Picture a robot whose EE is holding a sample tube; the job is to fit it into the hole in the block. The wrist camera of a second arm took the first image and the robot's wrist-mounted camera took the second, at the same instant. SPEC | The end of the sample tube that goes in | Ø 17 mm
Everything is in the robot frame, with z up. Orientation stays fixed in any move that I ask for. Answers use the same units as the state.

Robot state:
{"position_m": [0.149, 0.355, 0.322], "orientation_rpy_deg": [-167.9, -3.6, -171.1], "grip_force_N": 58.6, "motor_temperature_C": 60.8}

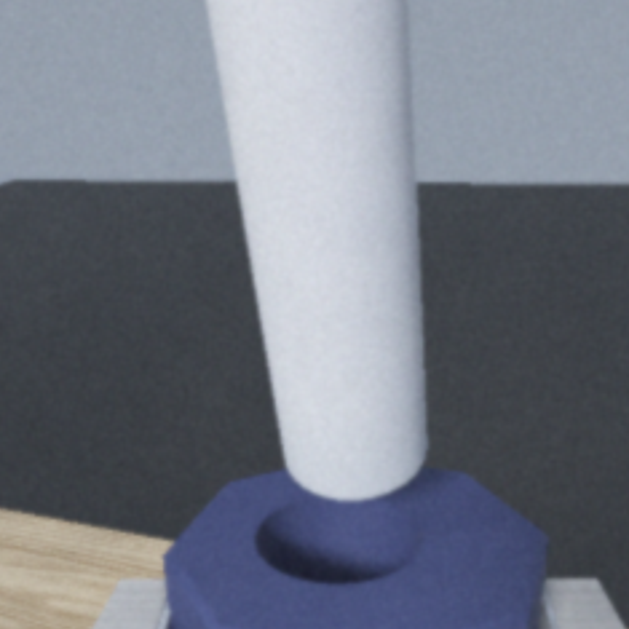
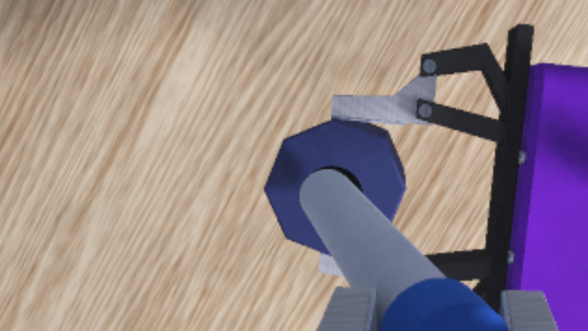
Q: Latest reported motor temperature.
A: 60.8 C
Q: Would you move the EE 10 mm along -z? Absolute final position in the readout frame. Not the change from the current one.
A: [0.149, 0.355, 0.312]
